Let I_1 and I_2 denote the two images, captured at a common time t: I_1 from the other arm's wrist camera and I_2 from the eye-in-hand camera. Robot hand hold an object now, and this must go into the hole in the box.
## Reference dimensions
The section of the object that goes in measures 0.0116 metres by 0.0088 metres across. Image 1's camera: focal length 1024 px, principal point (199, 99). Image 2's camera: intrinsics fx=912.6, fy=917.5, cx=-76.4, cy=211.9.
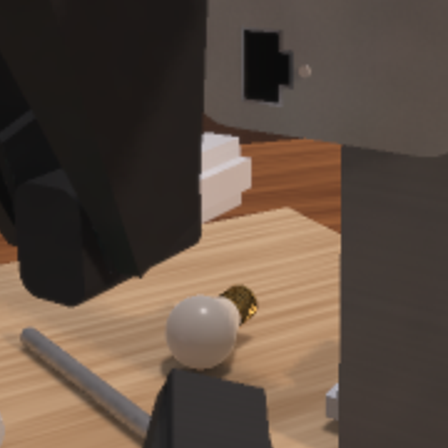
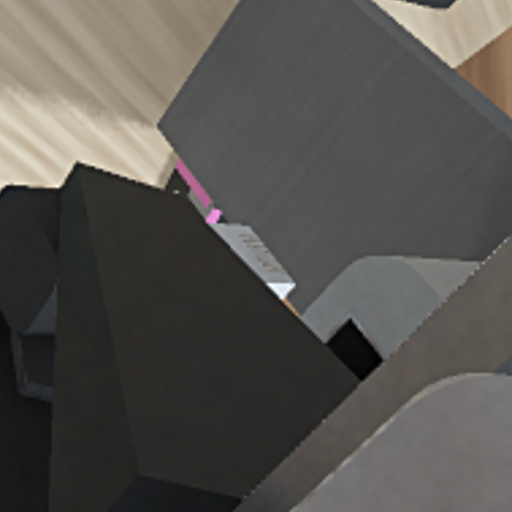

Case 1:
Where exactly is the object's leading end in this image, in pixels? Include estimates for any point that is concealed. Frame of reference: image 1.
(224, 167)
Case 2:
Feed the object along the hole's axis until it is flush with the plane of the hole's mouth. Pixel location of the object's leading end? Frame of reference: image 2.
(300, 273)
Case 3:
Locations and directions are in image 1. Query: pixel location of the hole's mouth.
(261, 66)
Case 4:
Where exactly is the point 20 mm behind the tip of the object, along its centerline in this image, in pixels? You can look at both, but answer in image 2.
(154, 265)
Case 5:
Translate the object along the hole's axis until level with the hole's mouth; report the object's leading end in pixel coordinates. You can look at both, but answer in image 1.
(253, 155)
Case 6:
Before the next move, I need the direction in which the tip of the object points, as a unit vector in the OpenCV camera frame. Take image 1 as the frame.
[0.58, -0.19, 0.79]
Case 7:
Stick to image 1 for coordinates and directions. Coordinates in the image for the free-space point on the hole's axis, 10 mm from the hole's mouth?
(228, 76)
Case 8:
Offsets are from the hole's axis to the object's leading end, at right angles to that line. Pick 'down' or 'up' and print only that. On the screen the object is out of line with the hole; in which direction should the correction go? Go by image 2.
down
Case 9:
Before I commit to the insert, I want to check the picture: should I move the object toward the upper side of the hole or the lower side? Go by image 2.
Move it toward the lower side in the picture.
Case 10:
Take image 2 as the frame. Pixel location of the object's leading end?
(259, 270)
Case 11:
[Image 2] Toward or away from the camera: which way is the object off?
Away from the camera
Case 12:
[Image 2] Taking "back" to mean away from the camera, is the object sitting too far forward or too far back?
too far back
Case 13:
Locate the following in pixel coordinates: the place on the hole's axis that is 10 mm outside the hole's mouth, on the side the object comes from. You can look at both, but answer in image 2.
(312, 369)
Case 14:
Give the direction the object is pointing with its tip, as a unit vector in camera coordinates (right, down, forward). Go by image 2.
[0.87, 0.07, 0.48]
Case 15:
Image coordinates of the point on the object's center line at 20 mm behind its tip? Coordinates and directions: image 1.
(151, 199)
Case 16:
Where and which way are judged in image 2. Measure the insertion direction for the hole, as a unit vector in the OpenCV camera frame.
[0.87, 0.07, 0.48]
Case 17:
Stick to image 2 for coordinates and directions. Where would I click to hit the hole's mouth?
(360, 368)
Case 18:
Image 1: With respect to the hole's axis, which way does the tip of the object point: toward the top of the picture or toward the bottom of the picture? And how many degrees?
0°
